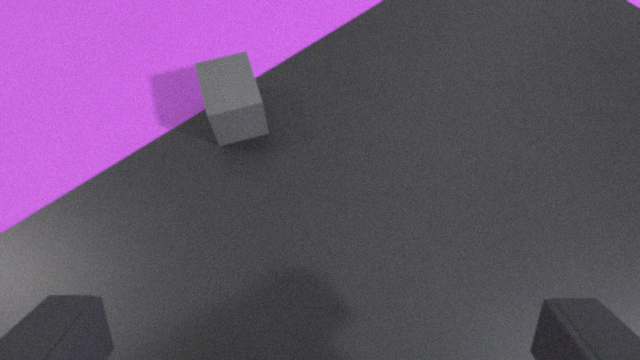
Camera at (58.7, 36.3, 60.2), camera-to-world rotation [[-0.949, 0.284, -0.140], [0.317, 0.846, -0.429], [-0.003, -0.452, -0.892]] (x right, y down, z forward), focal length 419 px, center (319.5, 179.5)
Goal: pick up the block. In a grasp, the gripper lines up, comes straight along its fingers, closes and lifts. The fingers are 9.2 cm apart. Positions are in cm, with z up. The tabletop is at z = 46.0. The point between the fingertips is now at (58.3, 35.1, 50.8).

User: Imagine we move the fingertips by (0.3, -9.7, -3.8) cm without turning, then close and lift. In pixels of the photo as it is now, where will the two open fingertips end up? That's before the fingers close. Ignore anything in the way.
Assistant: (118, 95) and (351, 96)

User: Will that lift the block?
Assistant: Yes

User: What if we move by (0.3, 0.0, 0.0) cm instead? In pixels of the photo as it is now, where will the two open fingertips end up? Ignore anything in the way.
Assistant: (95, 326) and (523, 329)

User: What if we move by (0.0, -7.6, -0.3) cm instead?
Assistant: (88, 72) and (394, 73)

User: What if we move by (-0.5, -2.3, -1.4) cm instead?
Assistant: (143, 240) and (484, 242)
